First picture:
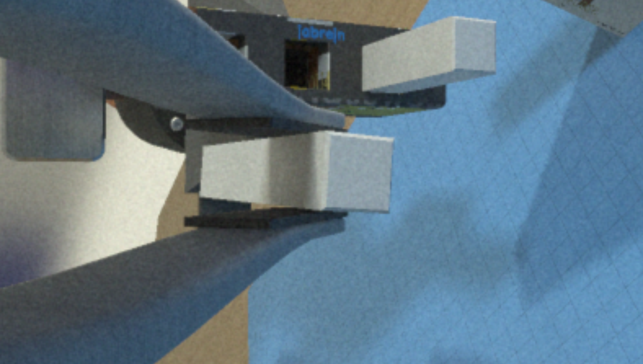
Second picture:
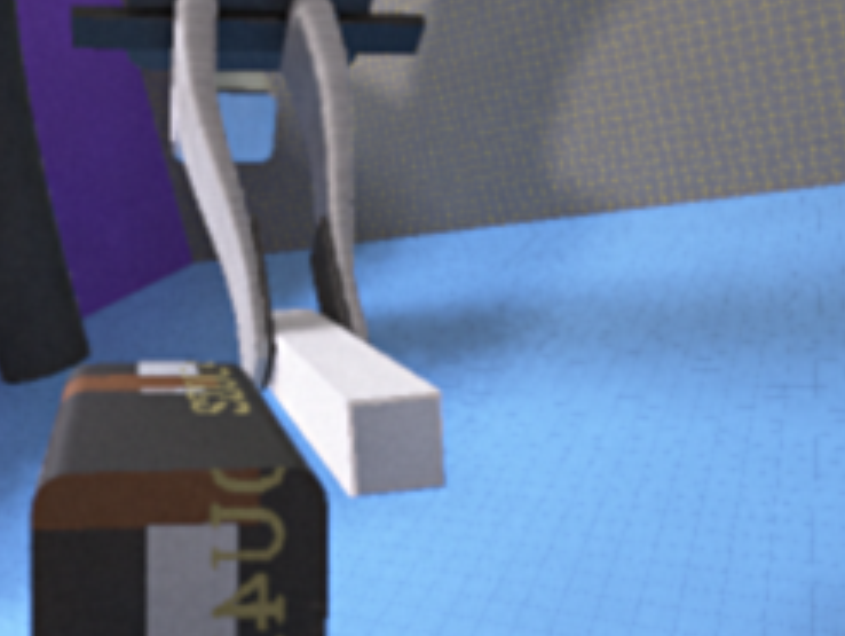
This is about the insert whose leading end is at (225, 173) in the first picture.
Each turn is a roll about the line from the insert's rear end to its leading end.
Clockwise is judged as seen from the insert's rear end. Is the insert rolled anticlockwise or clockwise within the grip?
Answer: clockwise
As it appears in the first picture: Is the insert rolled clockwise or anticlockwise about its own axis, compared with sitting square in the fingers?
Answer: clockwise
